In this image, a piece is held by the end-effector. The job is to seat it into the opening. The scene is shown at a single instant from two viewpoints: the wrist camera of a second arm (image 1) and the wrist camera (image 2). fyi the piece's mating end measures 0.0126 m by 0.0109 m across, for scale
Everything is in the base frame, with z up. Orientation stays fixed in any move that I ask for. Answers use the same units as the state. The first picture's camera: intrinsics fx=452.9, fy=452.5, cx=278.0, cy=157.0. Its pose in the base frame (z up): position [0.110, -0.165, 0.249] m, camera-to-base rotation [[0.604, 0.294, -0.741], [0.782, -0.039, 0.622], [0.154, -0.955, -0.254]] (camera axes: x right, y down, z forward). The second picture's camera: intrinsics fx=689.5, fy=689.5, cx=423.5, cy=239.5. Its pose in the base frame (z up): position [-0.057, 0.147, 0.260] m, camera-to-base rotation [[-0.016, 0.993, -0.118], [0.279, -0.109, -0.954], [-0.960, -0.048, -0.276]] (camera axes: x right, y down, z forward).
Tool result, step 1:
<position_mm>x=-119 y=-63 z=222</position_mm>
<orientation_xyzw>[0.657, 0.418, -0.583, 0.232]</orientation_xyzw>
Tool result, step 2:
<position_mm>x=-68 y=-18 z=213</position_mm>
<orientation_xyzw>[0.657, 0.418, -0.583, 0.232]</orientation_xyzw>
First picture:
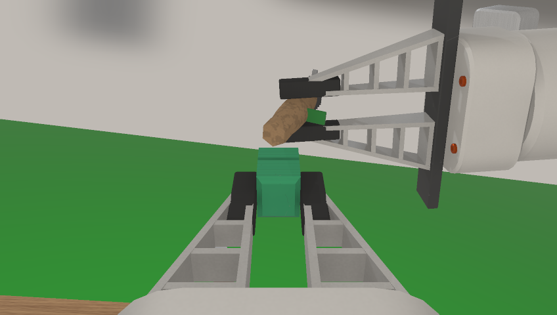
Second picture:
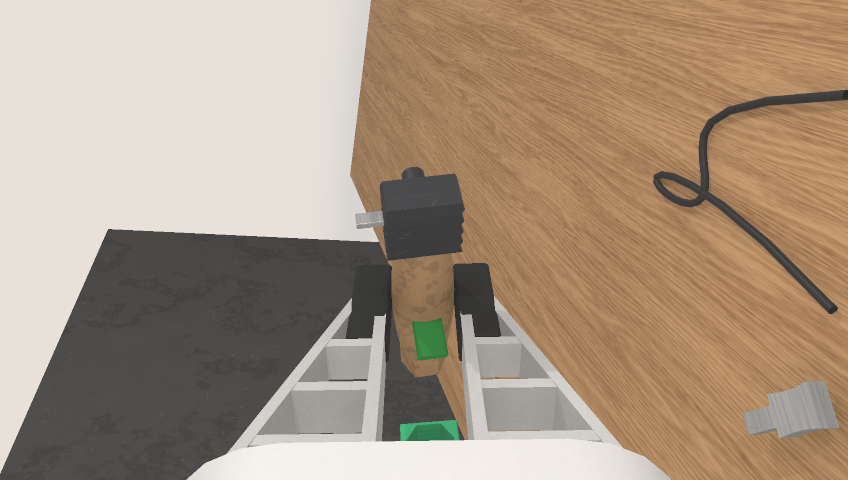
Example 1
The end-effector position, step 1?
x=-119 y=-63 z=222
